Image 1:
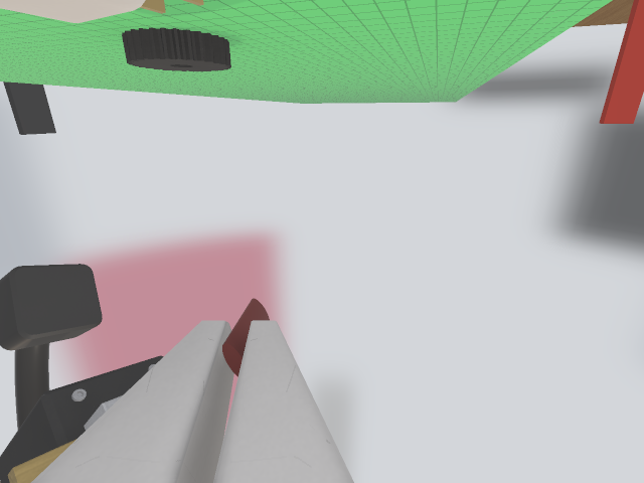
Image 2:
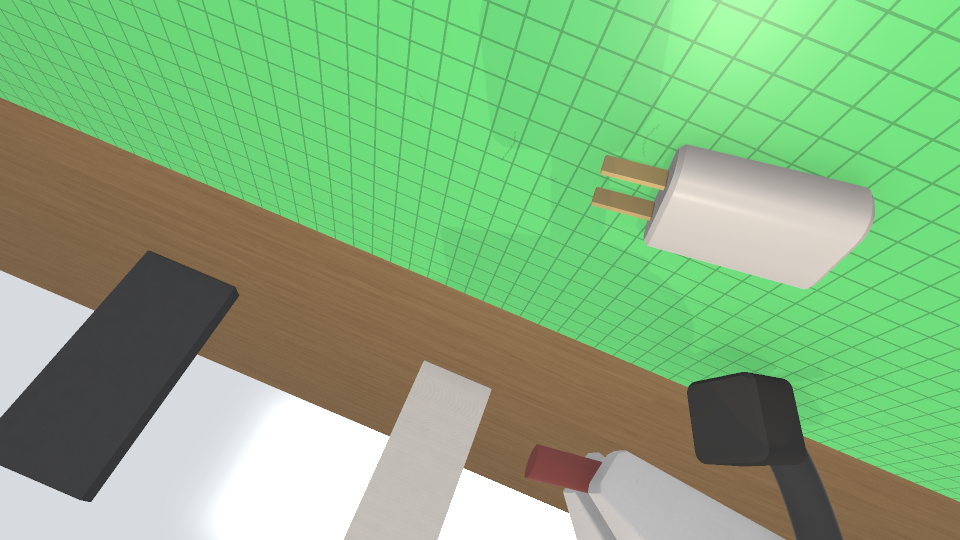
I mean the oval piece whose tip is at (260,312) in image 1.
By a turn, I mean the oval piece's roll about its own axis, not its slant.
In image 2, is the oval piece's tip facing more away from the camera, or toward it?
toward

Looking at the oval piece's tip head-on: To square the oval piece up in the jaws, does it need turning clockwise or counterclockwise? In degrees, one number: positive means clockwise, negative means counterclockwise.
-28

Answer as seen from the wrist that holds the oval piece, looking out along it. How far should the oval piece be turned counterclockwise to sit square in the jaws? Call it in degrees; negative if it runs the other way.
-28
